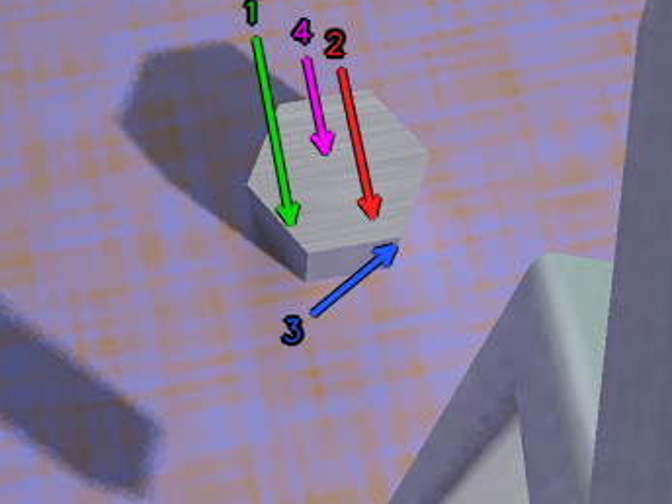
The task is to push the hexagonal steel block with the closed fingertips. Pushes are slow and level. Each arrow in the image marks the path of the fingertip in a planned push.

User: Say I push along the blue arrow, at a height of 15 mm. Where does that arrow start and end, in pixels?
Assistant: From (313, 313) to (393, 247)

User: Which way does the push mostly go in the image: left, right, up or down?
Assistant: right

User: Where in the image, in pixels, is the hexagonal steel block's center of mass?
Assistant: (335, 190)

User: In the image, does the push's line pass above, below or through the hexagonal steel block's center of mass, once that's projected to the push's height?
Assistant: Below it

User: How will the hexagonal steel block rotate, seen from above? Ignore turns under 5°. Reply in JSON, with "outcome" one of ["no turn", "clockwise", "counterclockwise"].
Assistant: {"outcome": "counterclockwise"}
